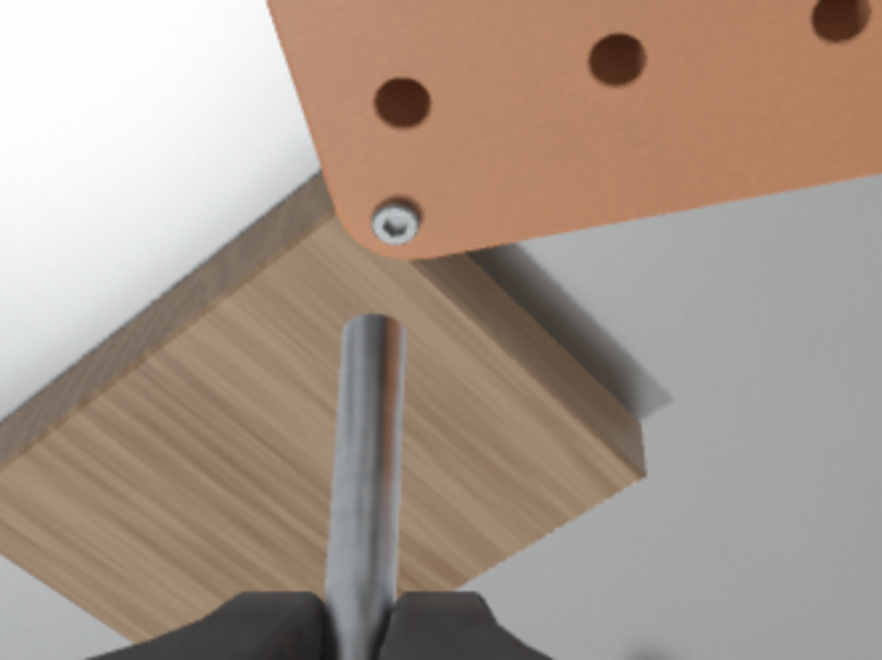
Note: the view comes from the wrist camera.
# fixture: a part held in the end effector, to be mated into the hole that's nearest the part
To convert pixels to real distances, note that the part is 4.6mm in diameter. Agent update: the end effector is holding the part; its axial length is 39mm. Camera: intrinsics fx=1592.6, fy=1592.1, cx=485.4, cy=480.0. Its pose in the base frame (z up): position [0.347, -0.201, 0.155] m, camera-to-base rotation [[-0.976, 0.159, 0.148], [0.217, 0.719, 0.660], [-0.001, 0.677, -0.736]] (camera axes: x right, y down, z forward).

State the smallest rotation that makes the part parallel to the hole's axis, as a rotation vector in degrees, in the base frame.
[12, -3, 0]

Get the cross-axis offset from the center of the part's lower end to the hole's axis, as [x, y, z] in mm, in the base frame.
[-0.1, 1.9, 0.0]

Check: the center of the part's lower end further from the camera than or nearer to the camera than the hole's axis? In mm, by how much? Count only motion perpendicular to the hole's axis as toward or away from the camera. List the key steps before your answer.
Tip at (374, 334), hole at (403, 103)
Gap along the axis ≈ 36.6 mm
Pushed straight in, it lands at (396, 85)
Its miss has a component of 17.8 px nearer to the camera
Scale that way ≈ 9.98 px/mm
Offset = 17.8 / 9.98 = 1.8 mm
Final answer: 1.8 mm nearer

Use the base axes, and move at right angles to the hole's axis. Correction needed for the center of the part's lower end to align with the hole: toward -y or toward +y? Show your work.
Move to the right ≈ 0.8 mm, along [-0.95, 0.32, 0.00]
Move further from the camera ≈ 1.8 mm, along [0.32, 0.95, 0.00]
y: 0.8 × 0.32 + 1.8 × 0.95 = 2.0 mm
Final answer: +y

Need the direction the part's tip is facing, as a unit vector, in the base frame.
[-0.05, -0.21, -0.98]

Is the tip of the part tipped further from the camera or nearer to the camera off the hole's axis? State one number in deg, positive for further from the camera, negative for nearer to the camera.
-12

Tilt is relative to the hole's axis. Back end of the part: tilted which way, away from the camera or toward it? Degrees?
Away from the camera, 12°

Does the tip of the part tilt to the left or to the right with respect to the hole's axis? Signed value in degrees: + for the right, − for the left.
-1
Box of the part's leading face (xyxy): [342, 313, 406, 354]
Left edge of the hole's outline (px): (375, 101)
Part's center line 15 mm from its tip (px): (365, 505)
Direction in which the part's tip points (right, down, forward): [0.00, -0.82, 0.57]
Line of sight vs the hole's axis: 29°
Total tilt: 12°
